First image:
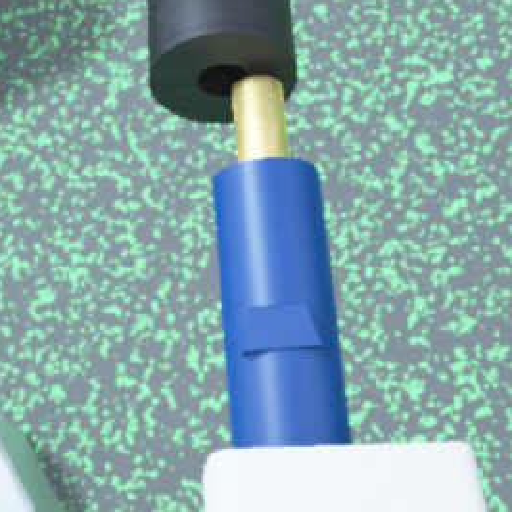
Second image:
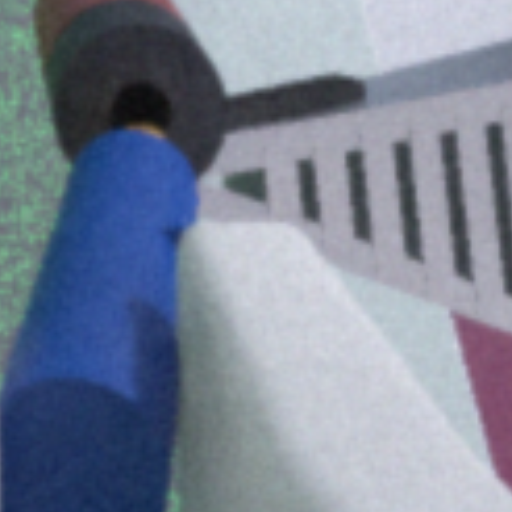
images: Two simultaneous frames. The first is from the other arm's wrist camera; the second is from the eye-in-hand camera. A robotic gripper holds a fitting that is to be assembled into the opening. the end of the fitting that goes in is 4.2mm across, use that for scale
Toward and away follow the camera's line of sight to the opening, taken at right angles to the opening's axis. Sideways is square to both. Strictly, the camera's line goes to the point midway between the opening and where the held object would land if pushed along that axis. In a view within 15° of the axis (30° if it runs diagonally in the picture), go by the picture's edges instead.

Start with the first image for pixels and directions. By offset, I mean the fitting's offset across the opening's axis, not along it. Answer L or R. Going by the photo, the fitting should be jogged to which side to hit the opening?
L

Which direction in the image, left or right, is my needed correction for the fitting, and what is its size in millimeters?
Left, 2.7 mm

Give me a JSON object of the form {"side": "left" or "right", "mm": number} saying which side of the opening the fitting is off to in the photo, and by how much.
{"side": "right", "mm": 2.7}

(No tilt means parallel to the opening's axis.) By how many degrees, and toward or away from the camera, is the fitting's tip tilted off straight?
10 degrees, toward the camera.

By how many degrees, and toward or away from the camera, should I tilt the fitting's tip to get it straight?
10 degrees, away from the camera.
